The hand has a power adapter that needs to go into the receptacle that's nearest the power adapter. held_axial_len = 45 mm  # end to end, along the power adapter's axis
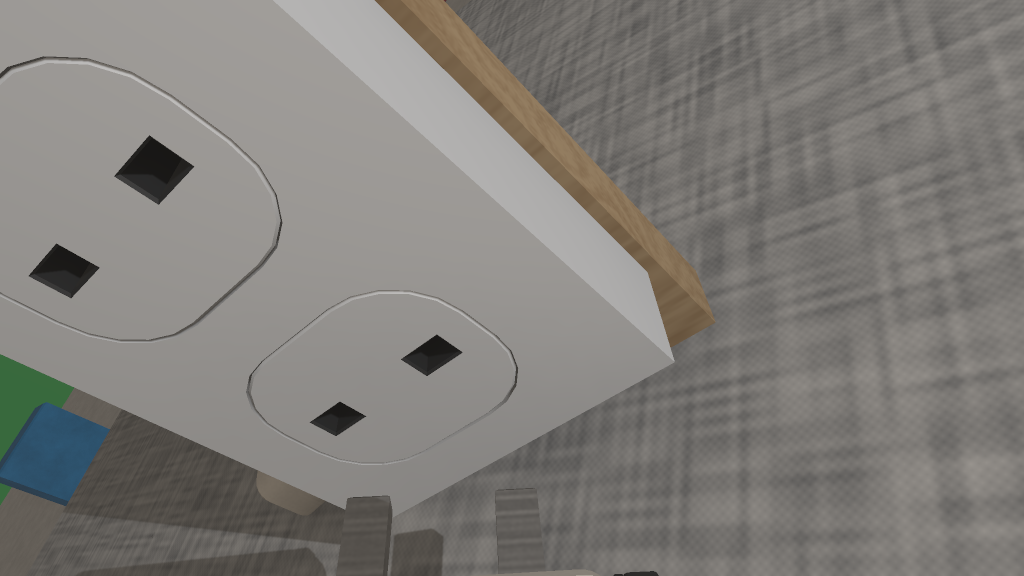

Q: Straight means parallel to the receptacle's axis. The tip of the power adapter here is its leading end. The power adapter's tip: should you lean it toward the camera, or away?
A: toward
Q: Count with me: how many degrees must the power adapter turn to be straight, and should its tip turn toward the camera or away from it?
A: 3.3 degrees, toward the camera.
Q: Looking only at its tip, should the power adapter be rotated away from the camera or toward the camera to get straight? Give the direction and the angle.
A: Toward the camera, 3.3°
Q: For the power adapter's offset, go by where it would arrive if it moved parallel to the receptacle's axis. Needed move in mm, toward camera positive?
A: 8.2 mm
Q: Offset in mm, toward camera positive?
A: -8.2 mm
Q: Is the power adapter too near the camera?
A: No
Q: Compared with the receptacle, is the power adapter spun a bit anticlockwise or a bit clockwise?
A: clockwise
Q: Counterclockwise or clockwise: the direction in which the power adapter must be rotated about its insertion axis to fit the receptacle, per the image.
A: counterclockwise
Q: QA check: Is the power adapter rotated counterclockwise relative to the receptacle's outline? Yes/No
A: No
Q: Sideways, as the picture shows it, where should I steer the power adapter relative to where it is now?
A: Further left
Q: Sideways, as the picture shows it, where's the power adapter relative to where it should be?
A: Too far right
